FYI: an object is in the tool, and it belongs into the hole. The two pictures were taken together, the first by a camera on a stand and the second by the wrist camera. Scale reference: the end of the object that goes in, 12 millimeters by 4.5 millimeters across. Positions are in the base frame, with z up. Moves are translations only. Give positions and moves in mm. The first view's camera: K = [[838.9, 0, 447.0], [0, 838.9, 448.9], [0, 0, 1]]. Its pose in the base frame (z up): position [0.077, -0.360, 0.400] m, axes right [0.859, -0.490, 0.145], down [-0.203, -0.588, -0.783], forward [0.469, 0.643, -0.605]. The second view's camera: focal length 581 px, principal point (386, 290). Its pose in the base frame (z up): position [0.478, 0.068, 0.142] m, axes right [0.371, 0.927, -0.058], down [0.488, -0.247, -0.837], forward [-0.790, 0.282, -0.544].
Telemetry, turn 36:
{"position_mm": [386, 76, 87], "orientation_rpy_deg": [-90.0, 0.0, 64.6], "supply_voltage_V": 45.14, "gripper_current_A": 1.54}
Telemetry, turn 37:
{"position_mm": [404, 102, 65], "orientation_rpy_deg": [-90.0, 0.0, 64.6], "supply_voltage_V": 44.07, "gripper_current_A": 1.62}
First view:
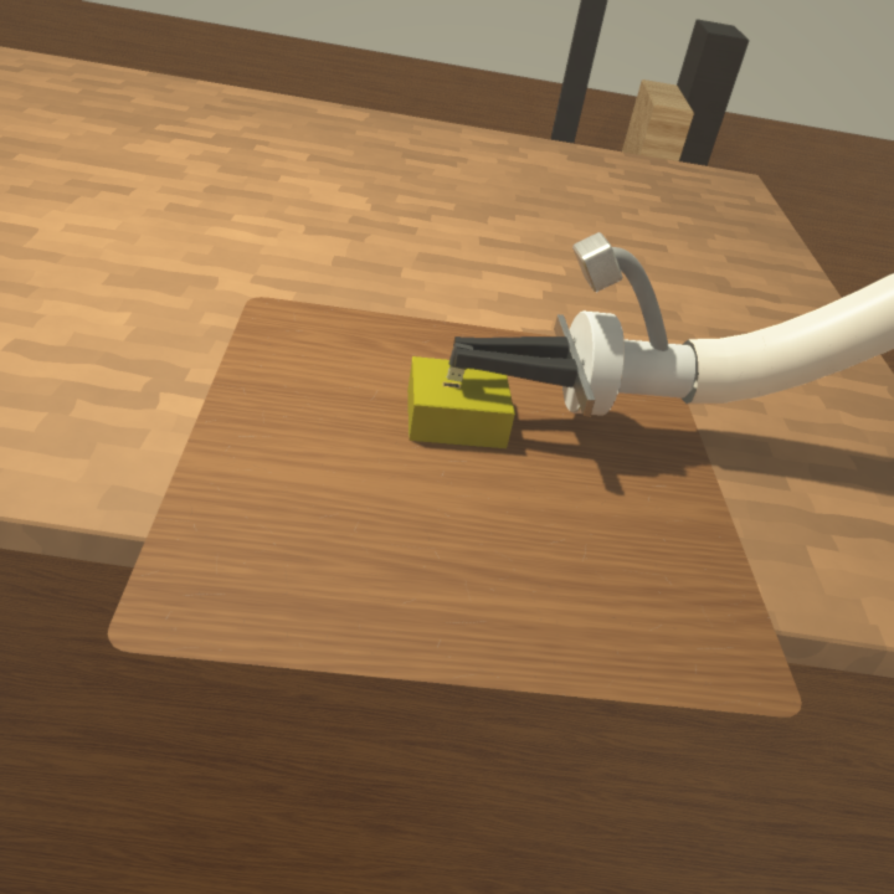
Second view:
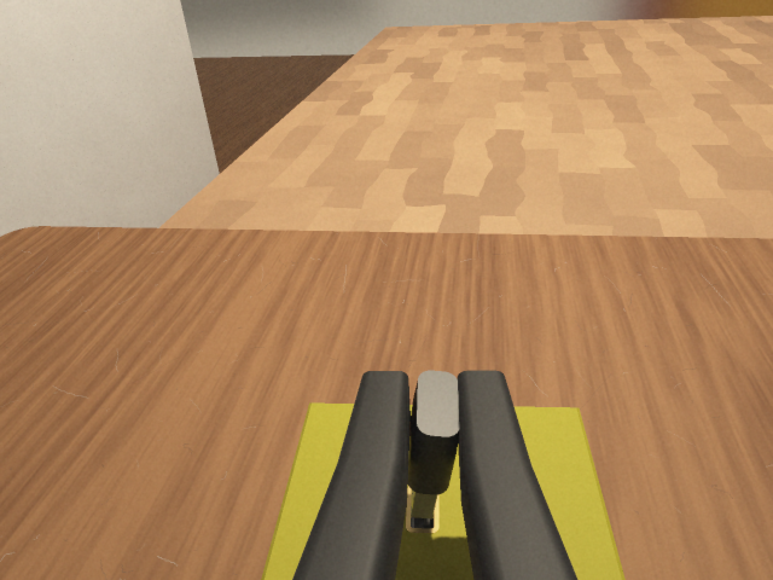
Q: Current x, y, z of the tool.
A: [404, 102, 65]
